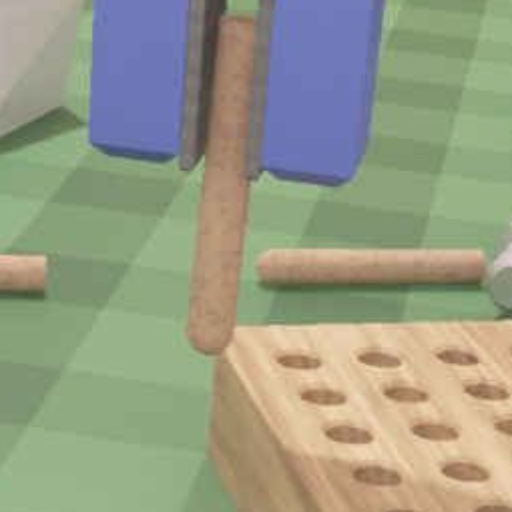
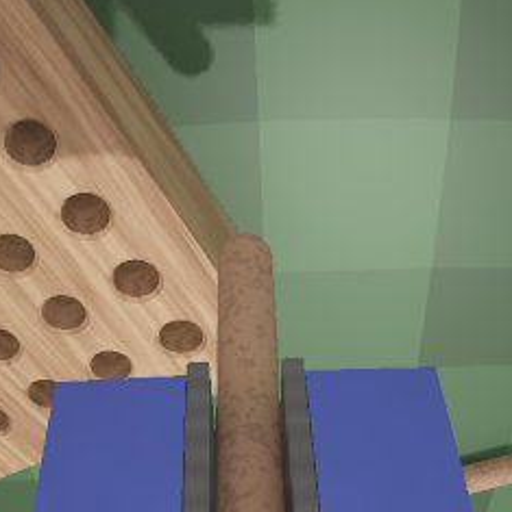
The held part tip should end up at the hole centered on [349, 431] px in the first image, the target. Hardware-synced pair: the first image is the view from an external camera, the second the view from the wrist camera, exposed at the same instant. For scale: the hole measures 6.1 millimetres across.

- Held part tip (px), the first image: (207, 353)
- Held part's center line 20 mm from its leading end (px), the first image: (225, 195)
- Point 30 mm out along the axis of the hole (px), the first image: (377, 201)
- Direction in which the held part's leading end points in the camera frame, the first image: [-0.12, 0.89, 0.44]
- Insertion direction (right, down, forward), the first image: [-0.08, 0.85, 0.51]
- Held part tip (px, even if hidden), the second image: (245, 243)
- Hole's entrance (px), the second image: (84, 216)
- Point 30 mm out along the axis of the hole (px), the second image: (45, 395)
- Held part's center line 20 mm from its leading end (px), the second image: (248, 380)
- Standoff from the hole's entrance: 8 mm
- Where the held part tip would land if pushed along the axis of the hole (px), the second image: (243, 207)
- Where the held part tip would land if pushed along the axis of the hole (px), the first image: (203, 409)

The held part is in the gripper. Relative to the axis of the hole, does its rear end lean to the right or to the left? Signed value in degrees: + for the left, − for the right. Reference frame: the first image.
-2

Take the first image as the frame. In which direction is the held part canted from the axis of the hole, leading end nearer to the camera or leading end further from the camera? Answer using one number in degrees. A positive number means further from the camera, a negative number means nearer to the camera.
-5

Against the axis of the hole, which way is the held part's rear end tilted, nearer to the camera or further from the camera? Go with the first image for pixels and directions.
Further

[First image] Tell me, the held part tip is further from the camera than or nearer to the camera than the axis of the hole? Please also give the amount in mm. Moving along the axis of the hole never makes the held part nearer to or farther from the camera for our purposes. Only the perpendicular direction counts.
2 mm further

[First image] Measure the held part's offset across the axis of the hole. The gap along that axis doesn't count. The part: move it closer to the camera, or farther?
Closer

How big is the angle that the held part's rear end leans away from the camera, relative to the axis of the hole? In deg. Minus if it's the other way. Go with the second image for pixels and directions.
5

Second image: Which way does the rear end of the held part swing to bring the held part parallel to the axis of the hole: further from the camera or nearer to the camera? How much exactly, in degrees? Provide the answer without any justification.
5° nearer
